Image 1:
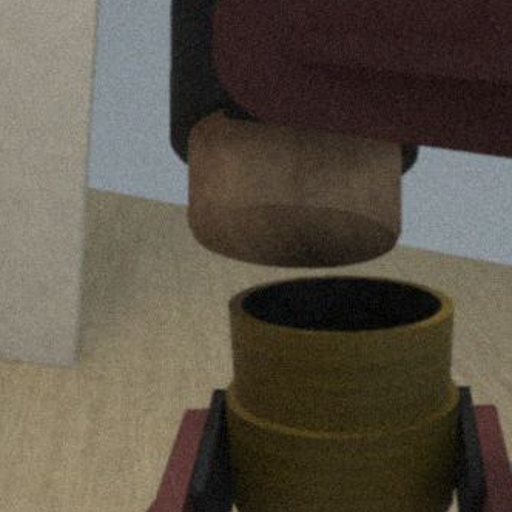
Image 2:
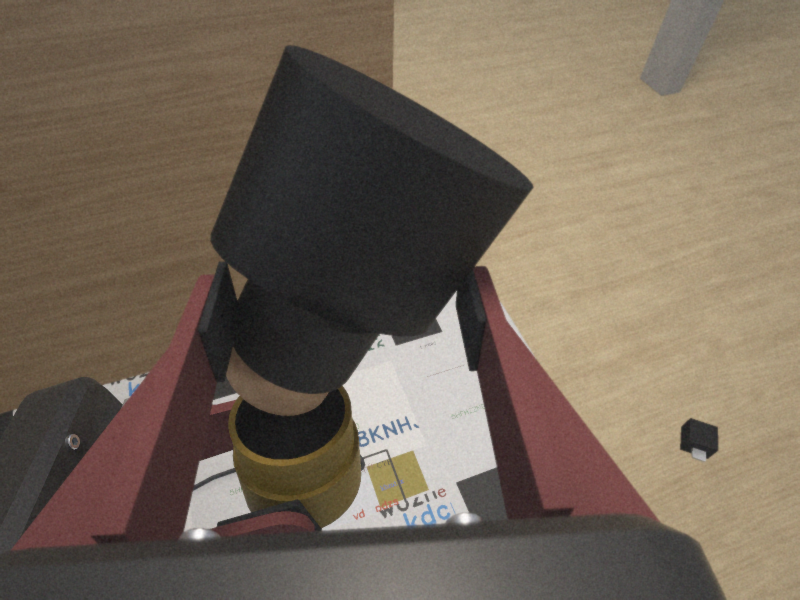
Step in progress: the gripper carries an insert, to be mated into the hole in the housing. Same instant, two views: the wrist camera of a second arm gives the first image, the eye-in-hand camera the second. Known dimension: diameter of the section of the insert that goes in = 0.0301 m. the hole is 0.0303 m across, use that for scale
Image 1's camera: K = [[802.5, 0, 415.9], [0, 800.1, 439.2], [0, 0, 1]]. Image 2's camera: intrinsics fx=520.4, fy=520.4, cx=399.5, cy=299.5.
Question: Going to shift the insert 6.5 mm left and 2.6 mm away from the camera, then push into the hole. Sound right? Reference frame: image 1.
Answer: Not yet. That move goes the wrong way. Swing the insert's back end 29° toward the camera, pivoting on its leading end. Shift the insert 6.5 mm right and 2.6 mm away from the camera. Then push it straight in.
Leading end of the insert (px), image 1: (296, 240)
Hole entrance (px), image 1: (342, 301)
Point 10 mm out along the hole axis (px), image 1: (341, 235)
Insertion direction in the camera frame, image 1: [-0.03, 0.91, 0.42]
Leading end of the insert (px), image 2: (276, 373)
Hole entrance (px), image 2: (290, 412)
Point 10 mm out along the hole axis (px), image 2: (286, 388)
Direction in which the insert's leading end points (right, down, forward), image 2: [-0.49, 0.72, 0.49]
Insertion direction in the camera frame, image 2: [-0.01, 0.77, 0.63]
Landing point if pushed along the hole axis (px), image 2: (280, 396)
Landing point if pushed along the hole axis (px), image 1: (299, 306)
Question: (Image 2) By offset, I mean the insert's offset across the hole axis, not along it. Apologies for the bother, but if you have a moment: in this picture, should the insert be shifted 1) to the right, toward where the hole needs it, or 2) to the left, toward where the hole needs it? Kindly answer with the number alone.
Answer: 1
